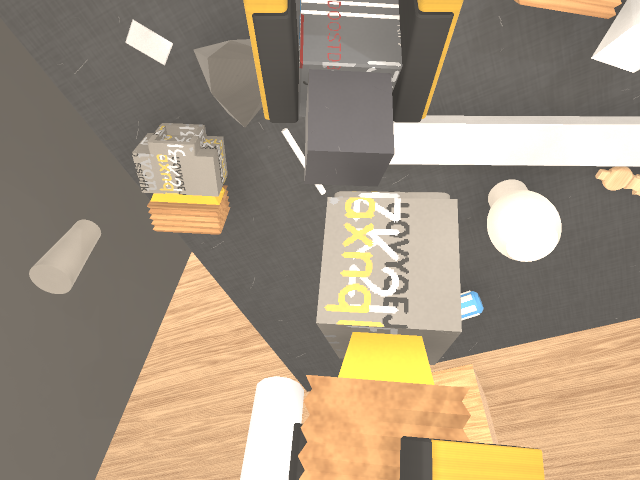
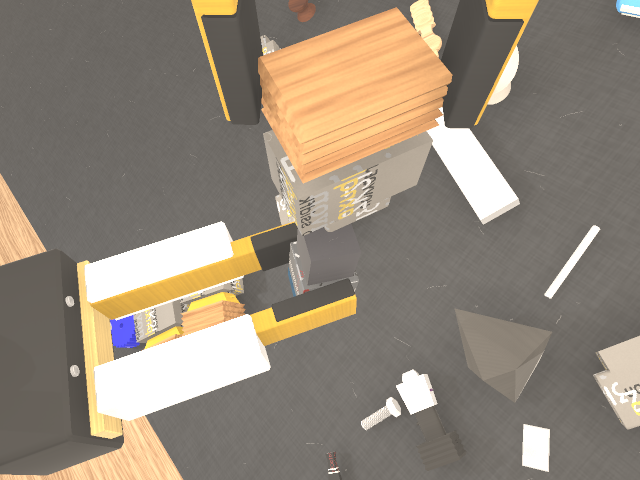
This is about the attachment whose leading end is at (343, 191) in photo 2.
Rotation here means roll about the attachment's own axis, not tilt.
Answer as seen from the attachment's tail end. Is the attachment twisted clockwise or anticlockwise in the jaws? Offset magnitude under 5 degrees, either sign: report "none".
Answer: Anticlockwise
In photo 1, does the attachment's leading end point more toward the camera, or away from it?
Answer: Away
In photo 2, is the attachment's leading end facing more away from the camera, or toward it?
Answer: Away
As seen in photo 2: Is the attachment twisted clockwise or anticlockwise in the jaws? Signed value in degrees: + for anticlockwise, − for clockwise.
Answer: 27.9
